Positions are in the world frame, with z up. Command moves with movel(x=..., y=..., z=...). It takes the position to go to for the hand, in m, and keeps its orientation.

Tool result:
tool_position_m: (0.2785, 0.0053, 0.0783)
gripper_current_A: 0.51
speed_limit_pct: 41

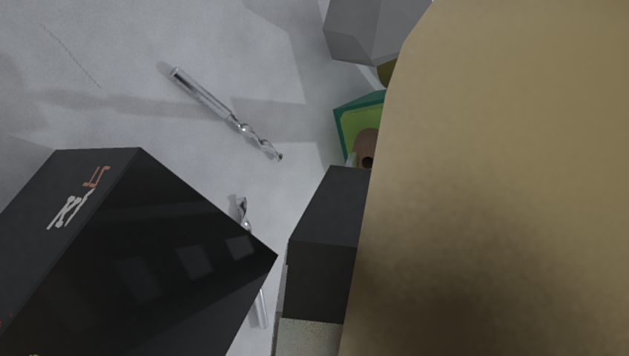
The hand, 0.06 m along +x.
movel(x=0.3385, y=0.0053, z=0.0783)

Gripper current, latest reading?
0.51 A
